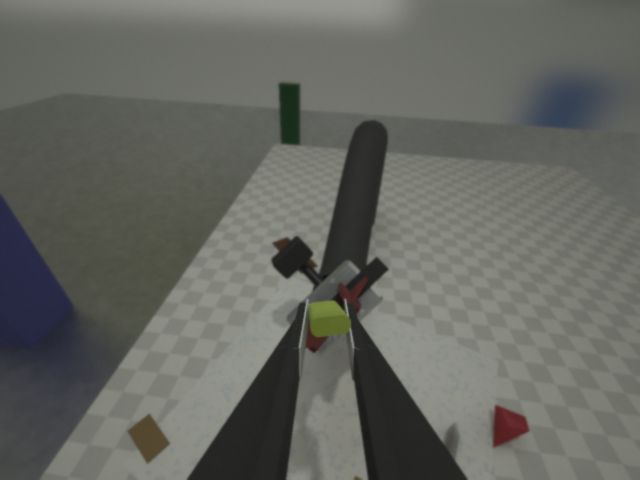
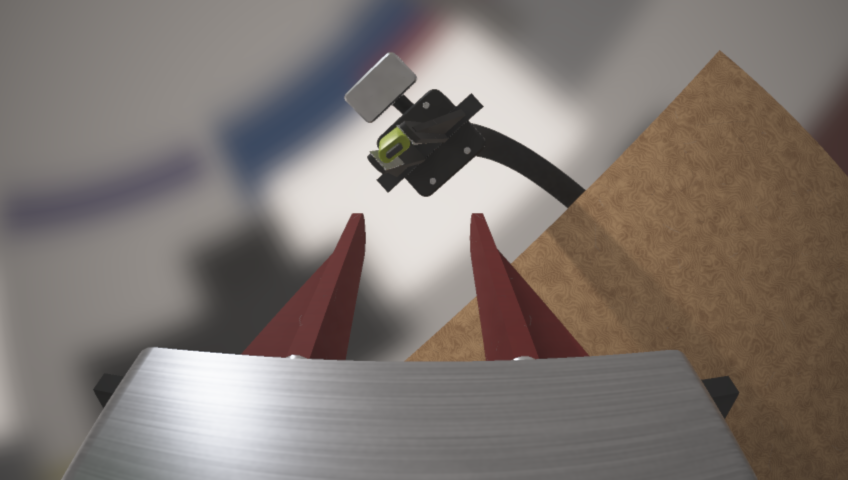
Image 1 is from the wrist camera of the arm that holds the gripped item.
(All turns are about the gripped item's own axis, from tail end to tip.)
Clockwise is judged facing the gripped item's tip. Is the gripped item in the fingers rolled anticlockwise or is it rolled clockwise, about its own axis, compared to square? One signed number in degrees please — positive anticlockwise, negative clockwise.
-6
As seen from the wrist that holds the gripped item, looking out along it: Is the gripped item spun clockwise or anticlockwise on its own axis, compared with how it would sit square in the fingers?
anticlockwise
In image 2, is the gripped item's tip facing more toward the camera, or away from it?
toward
